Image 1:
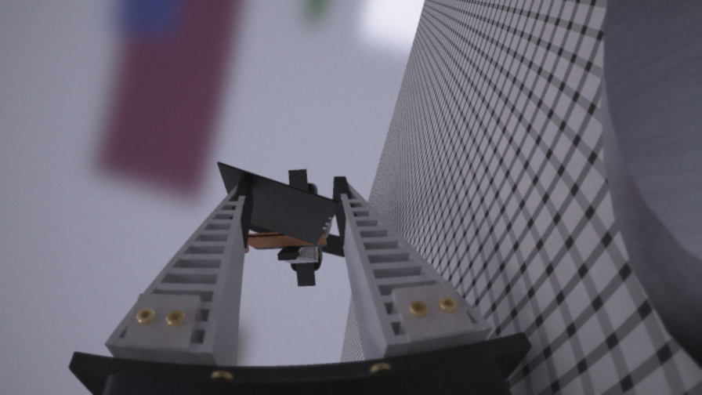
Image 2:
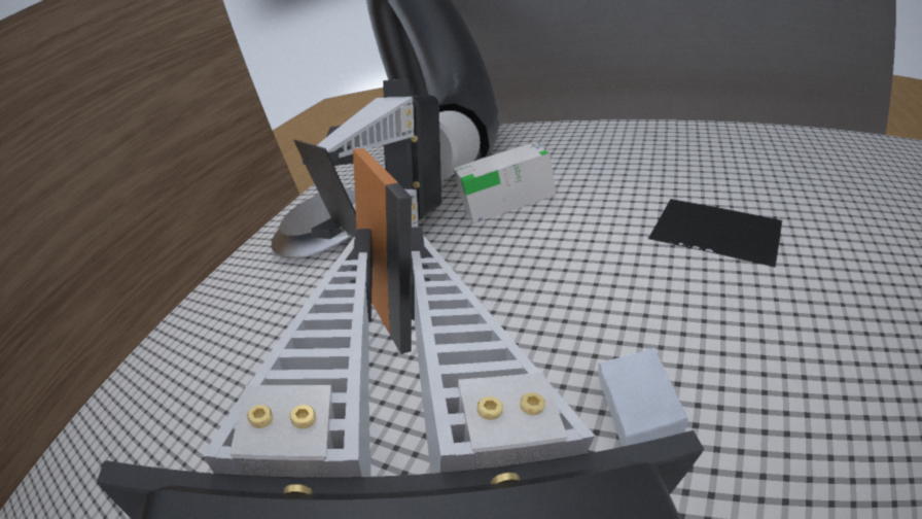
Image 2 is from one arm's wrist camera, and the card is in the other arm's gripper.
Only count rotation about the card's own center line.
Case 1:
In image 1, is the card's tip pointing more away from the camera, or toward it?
Away
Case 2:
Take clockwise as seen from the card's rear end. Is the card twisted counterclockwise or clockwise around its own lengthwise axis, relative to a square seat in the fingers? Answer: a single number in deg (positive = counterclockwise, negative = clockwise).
-19
